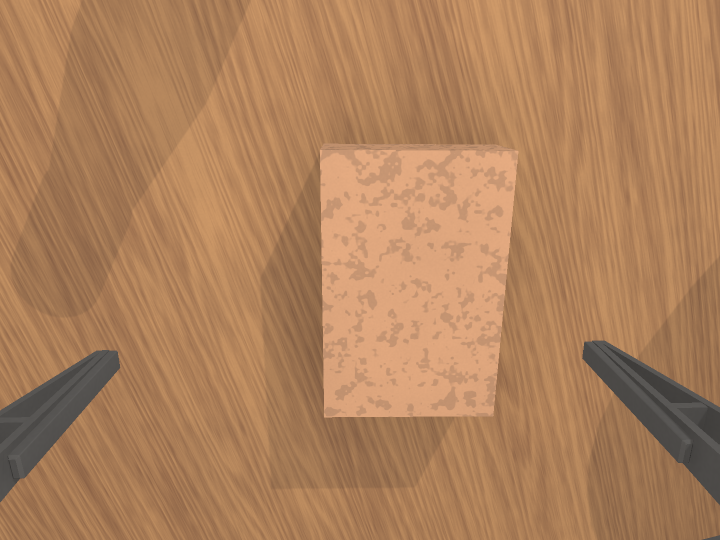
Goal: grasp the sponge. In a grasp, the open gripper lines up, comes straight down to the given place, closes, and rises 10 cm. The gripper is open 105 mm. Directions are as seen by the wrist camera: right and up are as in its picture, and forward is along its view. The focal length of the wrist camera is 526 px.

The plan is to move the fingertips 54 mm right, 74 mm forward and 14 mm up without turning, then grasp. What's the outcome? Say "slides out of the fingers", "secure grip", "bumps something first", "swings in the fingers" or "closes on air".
bumps something first

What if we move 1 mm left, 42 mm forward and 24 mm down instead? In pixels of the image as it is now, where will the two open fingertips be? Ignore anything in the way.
[179, 414] and [521, 407]

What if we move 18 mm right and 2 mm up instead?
[201, 350] and [663, 341]

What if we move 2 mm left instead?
[111, 358] and [573, 349]

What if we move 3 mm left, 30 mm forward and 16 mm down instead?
[155, 396] and [526, 388]

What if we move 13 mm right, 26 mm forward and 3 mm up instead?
[210, 331] and [591, 323]

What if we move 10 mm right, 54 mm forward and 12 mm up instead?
[224, 294] and [542, 288]

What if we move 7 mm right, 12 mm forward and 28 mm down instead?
[168, 464] and [589, 454]
